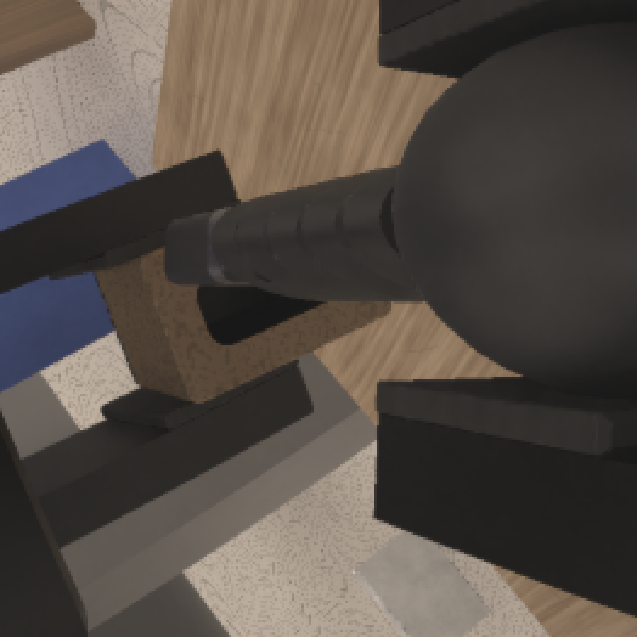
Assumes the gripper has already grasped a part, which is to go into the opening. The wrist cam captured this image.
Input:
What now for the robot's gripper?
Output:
Turn the part 22.8 degrees counterclockwise, as seen from its rear end. Move the part 4.3 mm down in the image and 9.7 mm farther from the camera. Then push it straight in.

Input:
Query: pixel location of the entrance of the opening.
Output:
(275, 287)

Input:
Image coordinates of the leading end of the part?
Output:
(242, 255)

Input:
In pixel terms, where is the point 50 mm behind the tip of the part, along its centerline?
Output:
(512, 227)

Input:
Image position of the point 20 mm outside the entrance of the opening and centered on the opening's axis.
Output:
(348, 285)

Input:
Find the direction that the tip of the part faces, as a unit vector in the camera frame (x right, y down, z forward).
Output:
[-0.32, 0.01, 0.95]
